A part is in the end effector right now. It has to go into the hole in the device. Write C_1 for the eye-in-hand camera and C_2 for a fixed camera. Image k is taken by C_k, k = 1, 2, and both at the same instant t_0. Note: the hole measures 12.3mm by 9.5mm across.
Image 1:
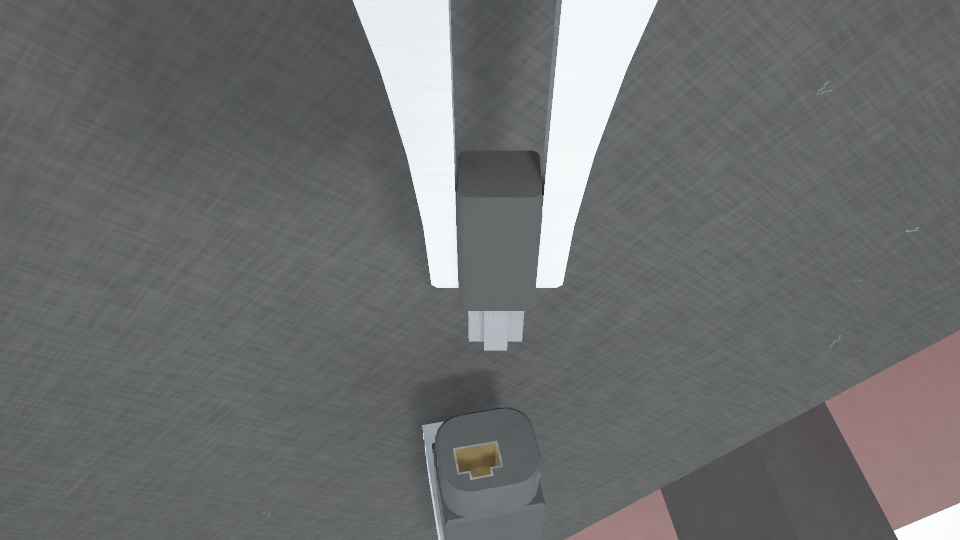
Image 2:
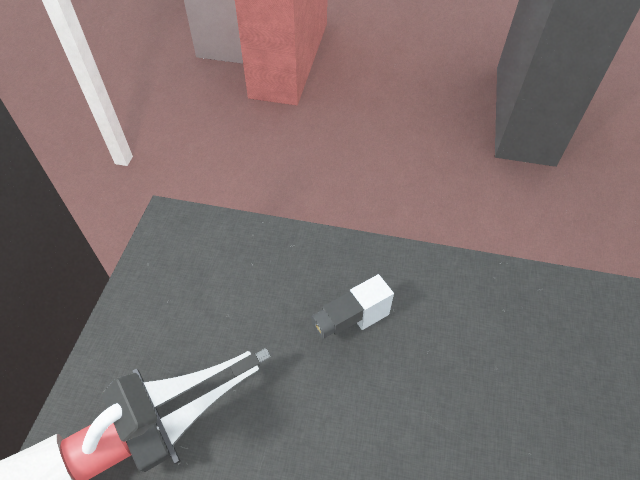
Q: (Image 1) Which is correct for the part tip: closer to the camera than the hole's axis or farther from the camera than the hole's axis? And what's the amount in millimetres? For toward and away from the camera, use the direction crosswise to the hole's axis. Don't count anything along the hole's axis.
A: closer, 2 mm

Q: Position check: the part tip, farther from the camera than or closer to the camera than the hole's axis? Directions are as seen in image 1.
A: closer

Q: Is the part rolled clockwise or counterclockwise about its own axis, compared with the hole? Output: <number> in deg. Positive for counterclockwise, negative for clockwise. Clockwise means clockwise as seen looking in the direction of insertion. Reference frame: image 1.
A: -10.9

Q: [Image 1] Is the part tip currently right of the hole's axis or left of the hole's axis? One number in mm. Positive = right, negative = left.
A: 4

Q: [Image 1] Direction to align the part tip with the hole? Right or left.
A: left
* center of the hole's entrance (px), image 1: [477, 457]
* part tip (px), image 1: [495, 329]
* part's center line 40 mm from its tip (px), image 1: [498, 204]
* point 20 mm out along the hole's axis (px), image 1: [477, 425]
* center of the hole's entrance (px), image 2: [318, 328]
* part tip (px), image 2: [268, 352]
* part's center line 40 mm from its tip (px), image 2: [238, 369]
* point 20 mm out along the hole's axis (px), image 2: [304, 336]
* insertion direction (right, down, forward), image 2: [0.85, -0.42, 0.31]
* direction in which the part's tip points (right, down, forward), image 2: [0.85, -0.42, 0.31]
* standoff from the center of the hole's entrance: 69 mm
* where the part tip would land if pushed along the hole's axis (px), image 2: [317, 325]
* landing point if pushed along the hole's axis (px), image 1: [491, 464]

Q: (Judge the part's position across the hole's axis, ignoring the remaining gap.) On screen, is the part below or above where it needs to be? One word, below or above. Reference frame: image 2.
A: above

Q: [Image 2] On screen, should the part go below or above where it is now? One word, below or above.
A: below
